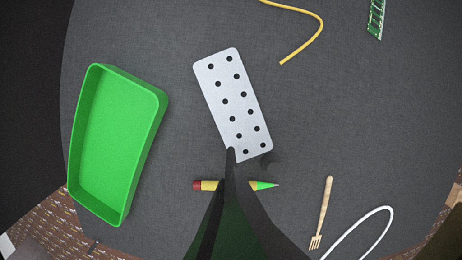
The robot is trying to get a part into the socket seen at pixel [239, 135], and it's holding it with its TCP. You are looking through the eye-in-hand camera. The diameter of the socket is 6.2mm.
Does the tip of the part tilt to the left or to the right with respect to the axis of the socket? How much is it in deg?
0°
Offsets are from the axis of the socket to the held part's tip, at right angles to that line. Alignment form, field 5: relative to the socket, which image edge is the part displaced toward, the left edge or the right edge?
Left edge
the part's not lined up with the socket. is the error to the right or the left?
to the left
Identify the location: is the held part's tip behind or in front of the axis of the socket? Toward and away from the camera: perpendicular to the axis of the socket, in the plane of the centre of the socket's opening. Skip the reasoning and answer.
Behind
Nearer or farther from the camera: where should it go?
nearer
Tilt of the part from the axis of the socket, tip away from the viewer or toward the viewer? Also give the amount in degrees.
0°
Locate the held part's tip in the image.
(230, 148)
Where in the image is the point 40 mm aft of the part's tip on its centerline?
(231, 164)
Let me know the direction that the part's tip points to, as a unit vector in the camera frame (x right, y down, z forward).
[-0.01, -0.24, 0.97]
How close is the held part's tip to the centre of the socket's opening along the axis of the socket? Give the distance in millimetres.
Can't tell exactly at this size: probably 6 to 29 mm. A closer look would help.
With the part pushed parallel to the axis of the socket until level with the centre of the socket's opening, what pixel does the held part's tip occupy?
(230, 140)
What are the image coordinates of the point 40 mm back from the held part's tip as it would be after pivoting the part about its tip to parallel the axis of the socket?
(231, 164)
